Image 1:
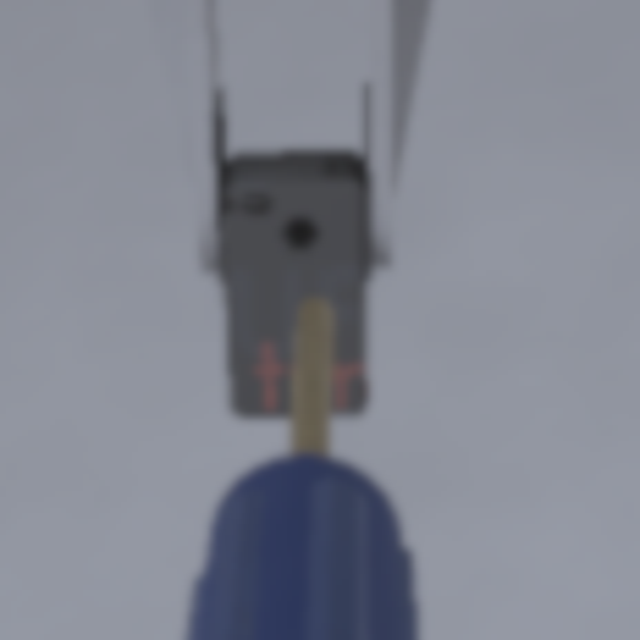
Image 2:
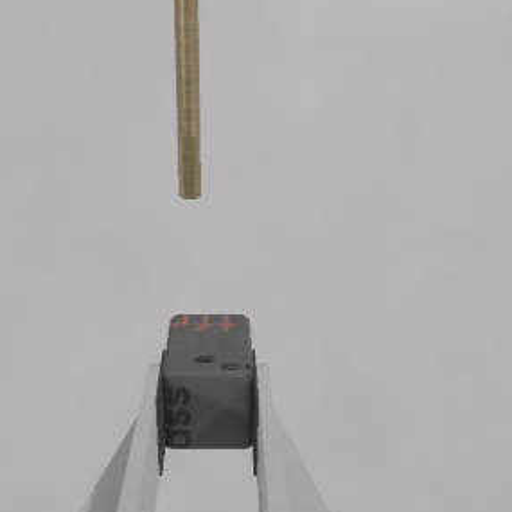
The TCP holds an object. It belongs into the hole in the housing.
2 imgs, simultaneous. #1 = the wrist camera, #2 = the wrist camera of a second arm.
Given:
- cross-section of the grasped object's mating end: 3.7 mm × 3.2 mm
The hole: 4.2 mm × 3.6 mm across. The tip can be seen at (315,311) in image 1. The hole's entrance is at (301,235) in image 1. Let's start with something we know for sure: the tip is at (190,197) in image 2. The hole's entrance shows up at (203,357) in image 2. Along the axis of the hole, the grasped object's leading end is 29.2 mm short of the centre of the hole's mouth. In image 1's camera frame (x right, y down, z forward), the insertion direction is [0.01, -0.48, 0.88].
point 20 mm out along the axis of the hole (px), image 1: (298,285)
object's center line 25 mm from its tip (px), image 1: (312,389)
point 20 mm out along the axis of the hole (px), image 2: (202,251)
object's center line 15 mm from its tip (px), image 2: (188,101)
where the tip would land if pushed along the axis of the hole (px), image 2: (193,357)
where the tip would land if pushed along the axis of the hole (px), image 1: (318,236)
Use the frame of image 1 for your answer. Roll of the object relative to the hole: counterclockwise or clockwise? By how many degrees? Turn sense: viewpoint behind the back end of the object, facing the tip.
Hard to tell from this view: probably between 31.0° clockwise and 9.0° counterclockwise. A closer look or another angle would help.
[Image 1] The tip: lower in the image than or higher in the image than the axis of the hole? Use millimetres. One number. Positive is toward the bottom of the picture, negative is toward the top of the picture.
0
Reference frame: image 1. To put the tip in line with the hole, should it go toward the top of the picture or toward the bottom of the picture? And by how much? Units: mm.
0 mm
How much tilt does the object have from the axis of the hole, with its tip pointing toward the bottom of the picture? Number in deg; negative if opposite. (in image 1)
0.0
